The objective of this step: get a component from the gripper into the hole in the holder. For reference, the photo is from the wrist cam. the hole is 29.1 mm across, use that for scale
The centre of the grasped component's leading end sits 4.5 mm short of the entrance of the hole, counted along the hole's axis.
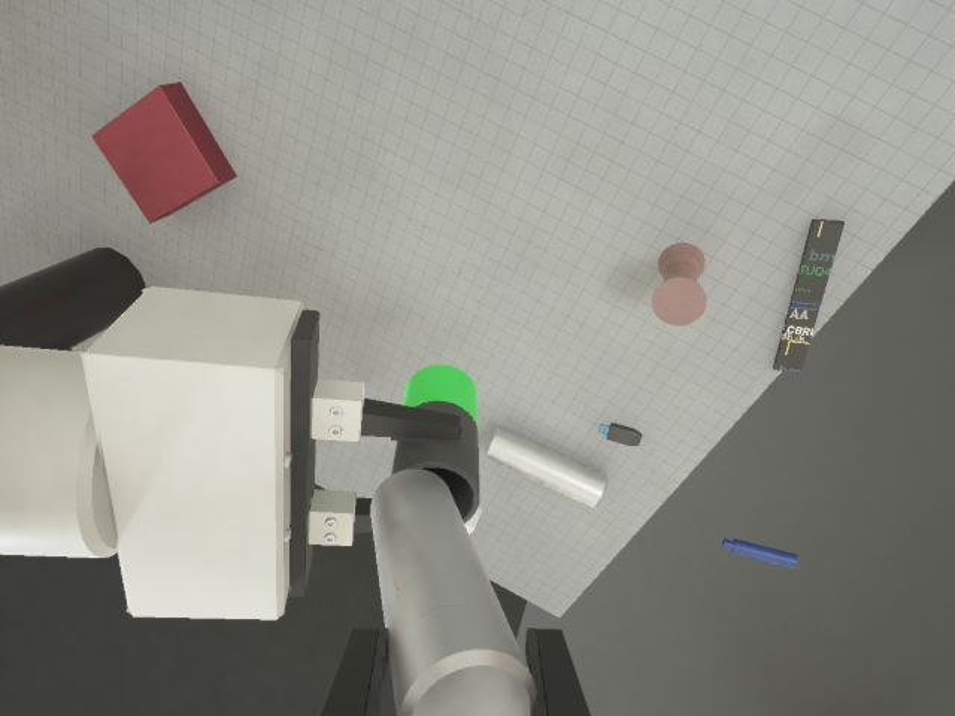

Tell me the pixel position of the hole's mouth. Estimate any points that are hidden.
(434, 499)

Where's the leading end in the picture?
(411, 504)

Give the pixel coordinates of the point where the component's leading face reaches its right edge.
(445, 504)

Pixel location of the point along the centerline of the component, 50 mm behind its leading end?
(433, 584)

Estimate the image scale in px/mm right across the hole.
2.8

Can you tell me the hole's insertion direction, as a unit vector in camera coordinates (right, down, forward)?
[-0.02, -0.48, 0.88]

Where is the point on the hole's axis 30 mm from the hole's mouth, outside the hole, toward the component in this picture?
(429, 564)

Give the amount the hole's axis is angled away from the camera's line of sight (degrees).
42°

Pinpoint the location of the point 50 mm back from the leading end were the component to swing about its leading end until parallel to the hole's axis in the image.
(396, 628)

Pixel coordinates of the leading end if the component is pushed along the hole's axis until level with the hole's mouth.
(412, 496)

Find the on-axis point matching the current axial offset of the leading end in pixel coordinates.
(433, 507)

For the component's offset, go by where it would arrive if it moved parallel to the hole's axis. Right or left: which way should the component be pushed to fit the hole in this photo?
It should be pushed to the right.

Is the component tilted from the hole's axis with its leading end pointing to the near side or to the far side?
Far side

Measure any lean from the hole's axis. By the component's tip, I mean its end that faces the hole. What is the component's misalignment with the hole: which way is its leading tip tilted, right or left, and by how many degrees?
Left, 10 degrees

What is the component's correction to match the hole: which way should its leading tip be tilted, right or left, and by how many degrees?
Right, 10 degrees
